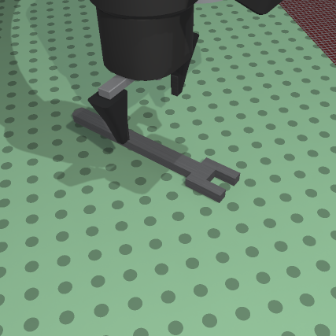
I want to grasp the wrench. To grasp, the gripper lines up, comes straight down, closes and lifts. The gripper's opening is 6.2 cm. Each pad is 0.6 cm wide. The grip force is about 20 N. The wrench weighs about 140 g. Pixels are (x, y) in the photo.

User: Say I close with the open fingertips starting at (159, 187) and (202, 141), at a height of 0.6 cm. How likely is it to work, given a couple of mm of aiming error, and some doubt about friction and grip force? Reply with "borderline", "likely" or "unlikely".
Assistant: borderline
